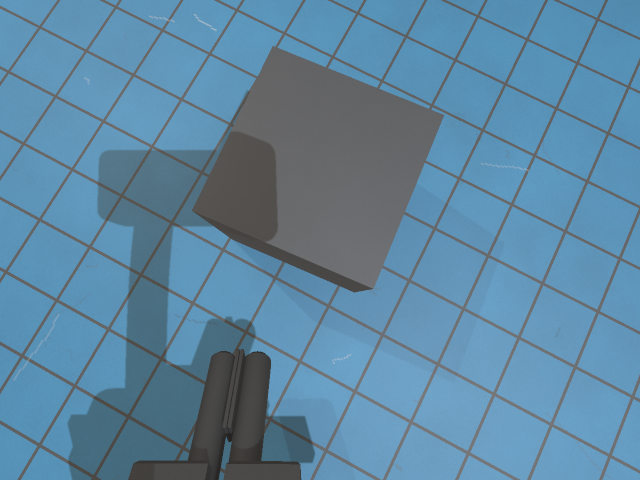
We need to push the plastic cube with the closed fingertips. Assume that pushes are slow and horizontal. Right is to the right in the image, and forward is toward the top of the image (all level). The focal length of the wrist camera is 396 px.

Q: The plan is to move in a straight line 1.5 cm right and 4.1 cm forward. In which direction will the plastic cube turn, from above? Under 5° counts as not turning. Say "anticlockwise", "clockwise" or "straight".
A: straight

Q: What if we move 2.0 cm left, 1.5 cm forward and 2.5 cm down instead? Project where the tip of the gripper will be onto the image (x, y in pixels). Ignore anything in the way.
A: (203, 308)
